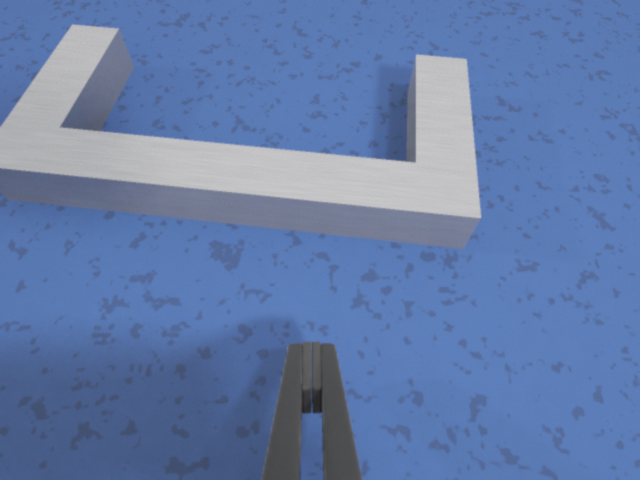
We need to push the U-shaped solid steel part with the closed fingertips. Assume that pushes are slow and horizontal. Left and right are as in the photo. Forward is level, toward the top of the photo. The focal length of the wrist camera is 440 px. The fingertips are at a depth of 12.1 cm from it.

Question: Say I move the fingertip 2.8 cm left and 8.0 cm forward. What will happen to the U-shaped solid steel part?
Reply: It slides along with almost no turn.

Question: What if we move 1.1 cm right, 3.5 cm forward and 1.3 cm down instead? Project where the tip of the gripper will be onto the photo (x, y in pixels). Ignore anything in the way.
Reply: [345, 264]

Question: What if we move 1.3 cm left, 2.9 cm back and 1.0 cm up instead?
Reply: [250, 465]

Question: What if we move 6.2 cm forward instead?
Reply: [313, 178]

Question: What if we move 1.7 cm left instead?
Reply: [250, 352]

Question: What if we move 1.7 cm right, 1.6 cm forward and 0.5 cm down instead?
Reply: [368, 304]
